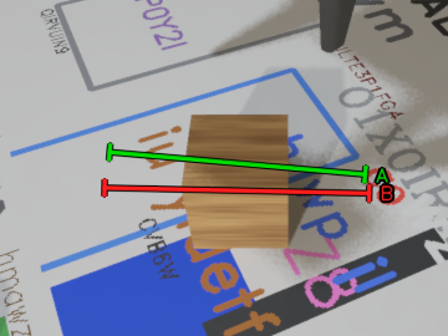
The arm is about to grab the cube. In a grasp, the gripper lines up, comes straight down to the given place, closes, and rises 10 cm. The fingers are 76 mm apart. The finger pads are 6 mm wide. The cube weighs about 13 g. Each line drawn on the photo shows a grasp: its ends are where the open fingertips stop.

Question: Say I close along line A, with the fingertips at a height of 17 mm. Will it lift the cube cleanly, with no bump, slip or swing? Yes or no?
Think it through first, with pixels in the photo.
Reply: Open fingertips: (109, 152) and (365, 174)
Way in: clear.
The fingers overlap it by 11 mm from their tips.
Width at the pads: 28 mm
Once gripped, the pads press on it about 5° from head-on.
Weight: about 13 g
Center of mass: (240, 182), 5 mm horizontally from the middle of where it's gripped
The pads can hold that.
Answer: Yes
